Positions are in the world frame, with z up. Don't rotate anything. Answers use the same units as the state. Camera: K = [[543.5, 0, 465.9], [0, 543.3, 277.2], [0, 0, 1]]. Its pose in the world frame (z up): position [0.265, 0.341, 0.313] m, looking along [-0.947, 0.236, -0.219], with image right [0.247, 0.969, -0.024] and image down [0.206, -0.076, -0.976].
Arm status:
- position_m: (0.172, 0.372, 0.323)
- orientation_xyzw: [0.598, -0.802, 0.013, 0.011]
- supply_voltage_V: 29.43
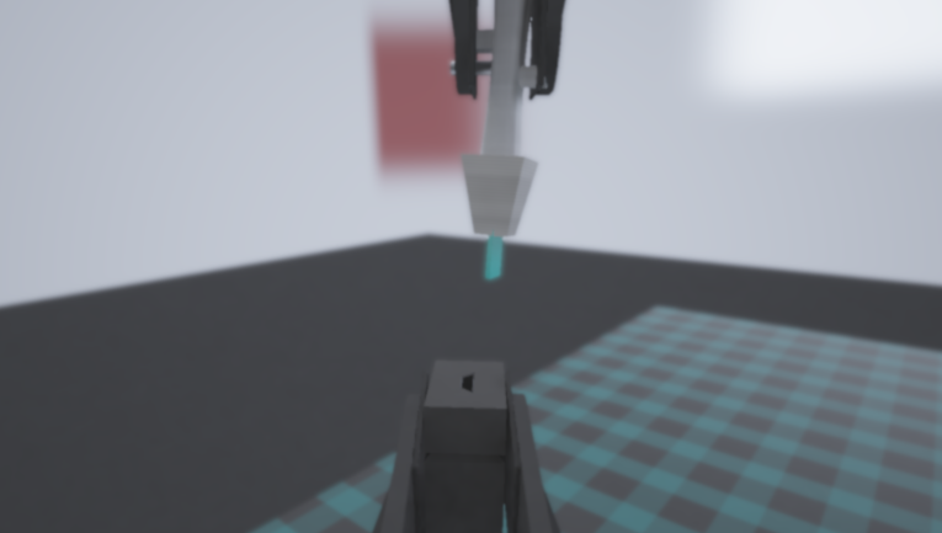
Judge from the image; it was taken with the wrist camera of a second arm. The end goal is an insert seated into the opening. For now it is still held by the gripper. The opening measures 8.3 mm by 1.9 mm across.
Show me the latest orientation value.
[0.598, -0.802, 0.013, 0.011]

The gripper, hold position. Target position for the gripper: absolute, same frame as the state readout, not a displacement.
(0.172, 0.372, 0.323)
